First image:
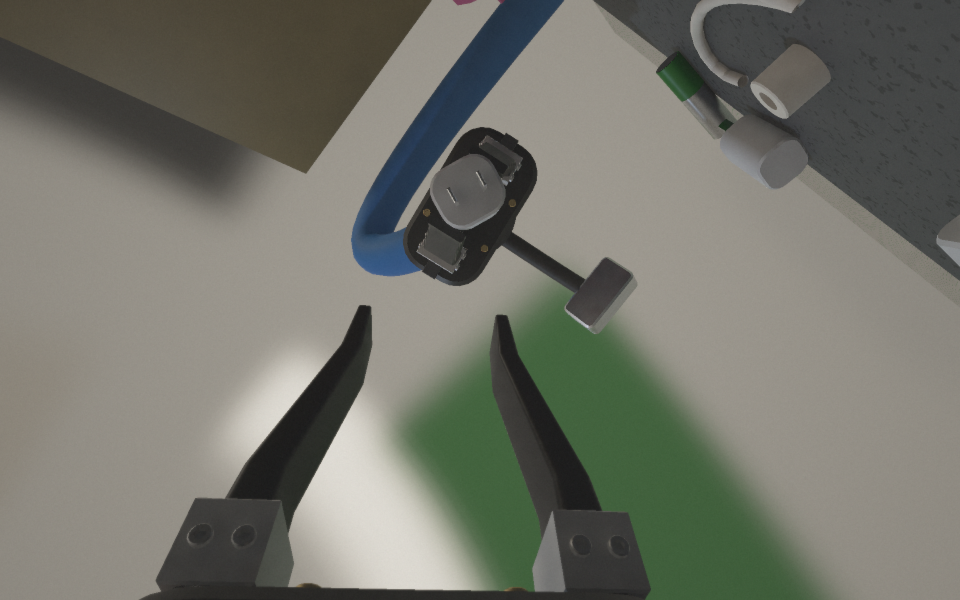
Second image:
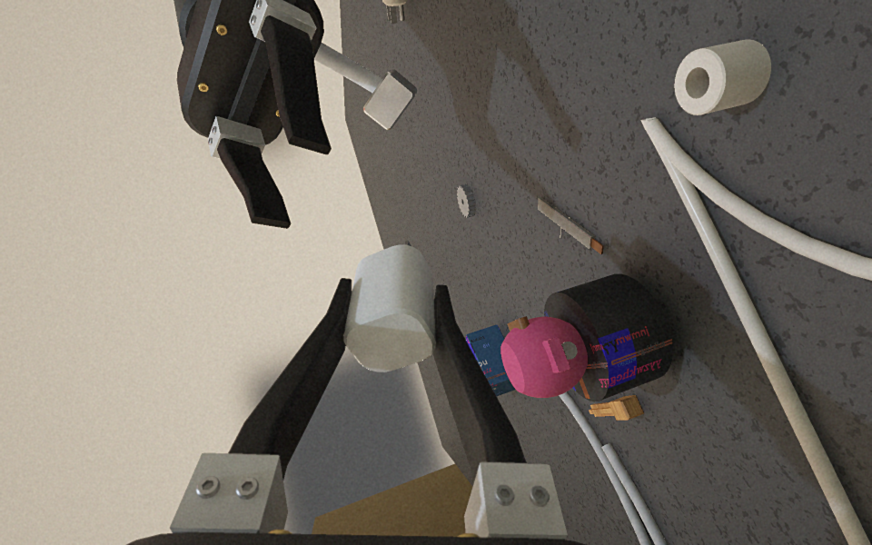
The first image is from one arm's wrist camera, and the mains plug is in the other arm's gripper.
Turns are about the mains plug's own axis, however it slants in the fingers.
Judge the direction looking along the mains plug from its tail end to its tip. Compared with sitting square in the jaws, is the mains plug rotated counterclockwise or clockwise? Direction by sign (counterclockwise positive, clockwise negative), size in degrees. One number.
29

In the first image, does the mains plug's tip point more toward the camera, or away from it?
Toward

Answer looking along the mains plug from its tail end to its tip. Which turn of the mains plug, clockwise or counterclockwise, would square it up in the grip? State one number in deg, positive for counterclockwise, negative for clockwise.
-29
